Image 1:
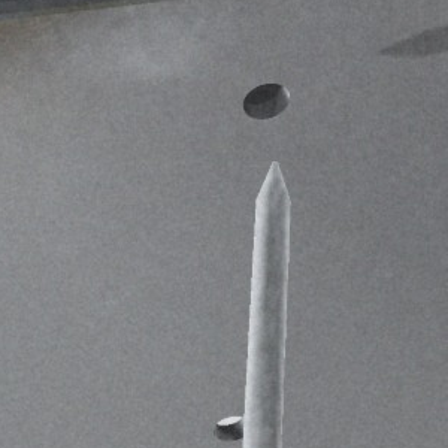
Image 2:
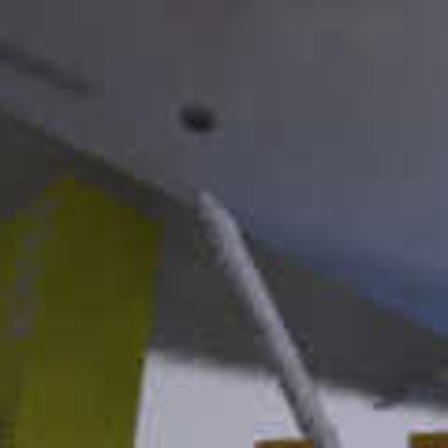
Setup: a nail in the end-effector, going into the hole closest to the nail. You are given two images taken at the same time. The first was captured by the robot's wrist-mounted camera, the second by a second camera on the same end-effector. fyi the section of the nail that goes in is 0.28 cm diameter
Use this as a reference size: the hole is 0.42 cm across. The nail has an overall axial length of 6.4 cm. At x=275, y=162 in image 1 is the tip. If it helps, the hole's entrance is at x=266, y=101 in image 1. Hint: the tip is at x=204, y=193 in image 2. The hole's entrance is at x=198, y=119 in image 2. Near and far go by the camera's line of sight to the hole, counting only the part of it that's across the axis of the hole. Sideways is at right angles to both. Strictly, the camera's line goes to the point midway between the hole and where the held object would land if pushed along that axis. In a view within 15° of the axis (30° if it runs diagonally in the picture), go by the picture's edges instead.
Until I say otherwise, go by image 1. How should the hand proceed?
Tilt the nail's rear end 22° to the right and 9° nearer to the camera, pivoting on its tip. Move the nail 2 mm to the right and 1 mm further from the camera. Then guide it straight in.
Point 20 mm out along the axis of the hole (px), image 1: x=342, y=249
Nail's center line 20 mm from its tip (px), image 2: x=274, y=340
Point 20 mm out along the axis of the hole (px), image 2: x=181, y=269
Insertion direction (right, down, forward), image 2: [0.00, -0.82, 0.57]
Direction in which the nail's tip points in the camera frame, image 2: [-0.41, -0.74, 0.53]
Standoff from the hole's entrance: 9 mm
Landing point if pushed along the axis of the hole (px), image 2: x=211, y=129
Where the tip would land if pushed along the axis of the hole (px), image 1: x=244, y=100
